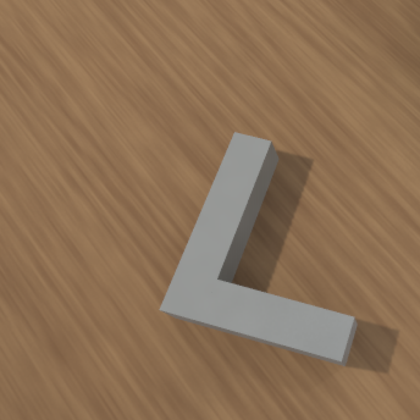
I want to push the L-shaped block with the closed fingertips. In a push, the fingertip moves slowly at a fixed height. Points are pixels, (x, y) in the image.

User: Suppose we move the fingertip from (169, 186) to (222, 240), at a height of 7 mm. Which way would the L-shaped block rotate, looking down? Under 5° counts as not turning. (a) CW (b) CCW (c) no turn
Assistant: c
